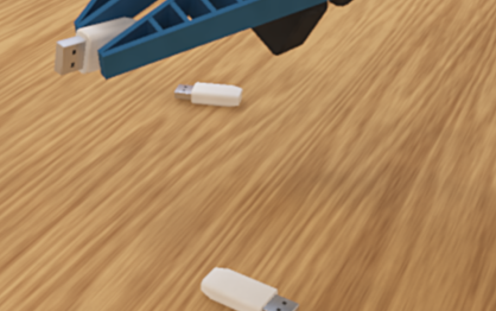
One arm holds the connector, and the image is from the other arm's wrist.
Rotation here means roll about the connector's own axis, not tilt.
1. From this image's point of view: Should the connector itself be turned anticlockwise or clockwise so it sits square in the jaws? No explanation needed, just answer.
Clockwise
